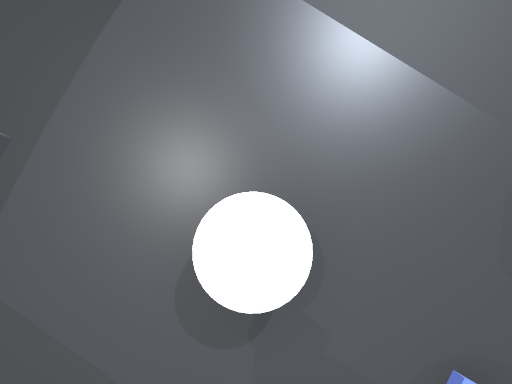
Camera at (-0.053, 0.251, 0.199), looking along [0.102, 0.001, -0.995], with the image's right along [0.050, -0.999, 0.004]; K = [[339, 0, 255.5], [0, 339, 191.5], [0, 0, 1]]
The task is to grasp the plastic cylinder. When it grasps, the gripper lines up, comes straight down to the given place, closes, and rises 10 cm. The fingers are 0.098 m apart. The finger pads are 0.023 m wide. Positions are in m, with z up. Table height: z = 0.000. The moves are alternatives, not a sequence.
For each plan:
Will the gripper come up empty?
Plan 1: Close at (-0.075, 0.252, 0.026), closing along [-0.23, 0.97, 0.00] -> No.
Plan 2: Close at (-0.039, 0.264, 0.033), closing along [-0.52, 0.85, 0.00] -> Yes.
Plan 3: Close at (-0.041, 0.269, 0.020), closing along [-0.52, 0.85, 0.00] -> Yes.
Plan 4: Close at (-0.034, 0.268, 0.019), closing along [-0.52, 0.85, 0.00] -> Yes.
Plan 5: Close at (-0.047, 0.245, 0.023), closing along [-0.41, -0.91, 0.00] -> No.
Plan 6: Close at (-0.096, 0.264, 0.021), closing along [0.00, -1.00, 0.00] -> Yes.
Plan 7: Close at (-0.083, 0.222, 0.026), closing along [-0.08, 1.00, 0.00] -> Yes.
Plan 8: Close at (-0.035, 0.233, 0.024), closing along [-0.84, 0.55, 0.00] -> Yes.
